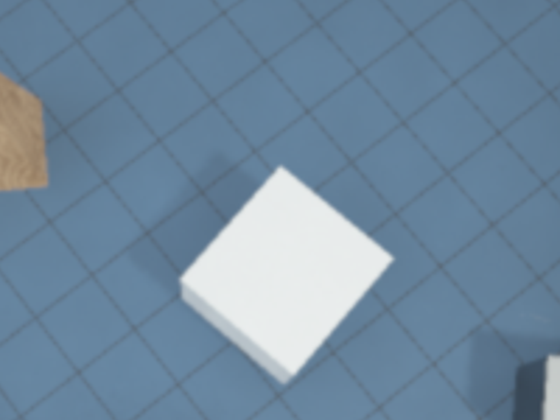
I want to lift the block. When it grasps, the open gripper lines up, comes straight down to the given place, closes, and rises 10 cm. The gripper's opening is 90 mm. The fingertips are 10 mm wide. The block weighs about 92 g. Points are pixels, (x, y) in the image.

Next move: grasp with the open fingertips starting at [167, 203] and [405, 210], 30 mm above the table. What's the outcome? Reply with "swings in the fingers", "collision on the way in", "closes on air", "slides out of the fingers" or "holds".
slides out of the fingers
